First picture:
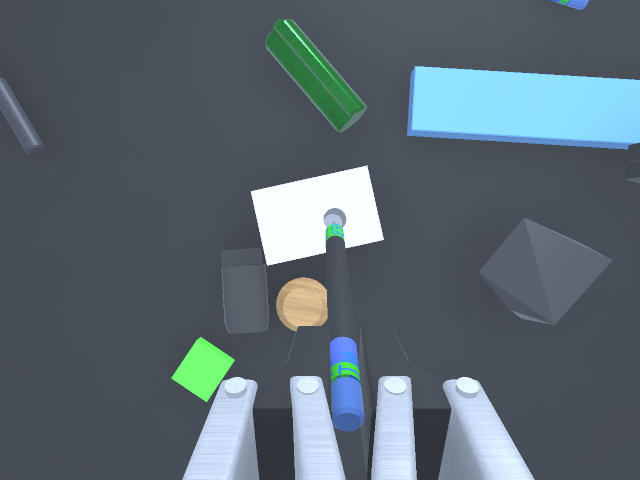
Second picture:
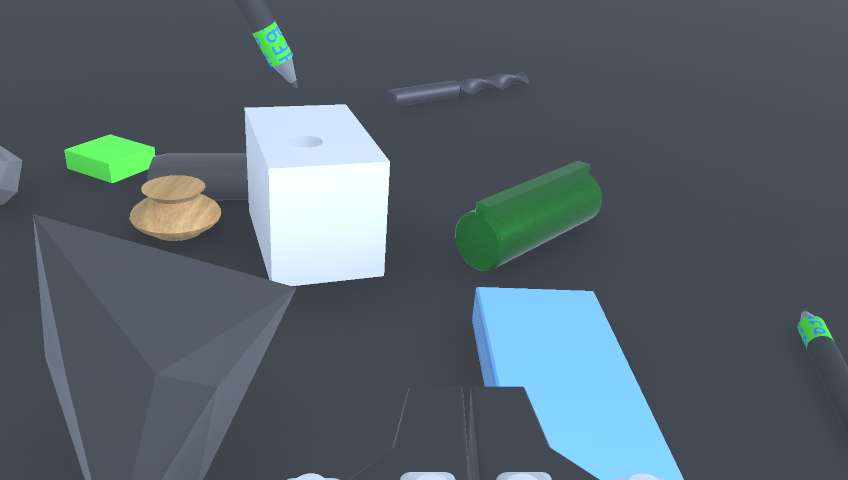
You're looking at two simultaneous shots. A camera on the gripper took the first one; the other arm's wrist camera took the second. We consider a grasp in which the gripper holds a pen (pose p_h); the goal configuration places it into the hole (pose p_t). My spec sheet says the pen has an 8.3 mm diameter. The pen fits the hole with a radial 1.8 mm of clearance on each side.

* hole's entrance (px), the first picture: (334, 219)
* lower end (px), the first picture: (333, 222)
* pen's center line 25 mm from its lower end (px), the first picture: (335, 247)
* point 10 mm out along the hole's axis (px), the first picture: (335, 218)
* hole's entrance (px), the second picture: (305, 141)
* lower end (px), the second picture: (296, 88)
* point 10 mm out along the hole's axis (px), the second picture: (305, 113)
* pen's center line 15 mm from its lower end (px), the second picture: (274, 46)
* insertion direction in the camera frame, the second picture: [-0.07, 0.89, 0.46]
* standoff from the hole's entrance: 18.3 mm
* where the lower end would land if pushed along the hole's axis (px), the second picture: (297, 140)
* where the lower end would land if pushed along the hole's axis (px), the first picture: (332, 224)
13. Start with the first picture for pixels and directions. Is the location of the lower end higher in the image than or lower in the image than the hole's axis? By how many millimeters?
lower, 2.8 mm
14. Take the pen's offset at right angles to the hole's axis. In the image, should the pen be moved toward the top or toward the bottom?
Top
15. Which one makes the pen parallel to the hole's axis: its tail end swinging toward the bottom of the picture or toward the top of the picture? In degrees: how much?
up, 27.8°
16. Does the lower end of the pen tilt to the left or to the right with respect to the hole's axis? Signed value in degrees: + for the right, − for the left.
-0.1
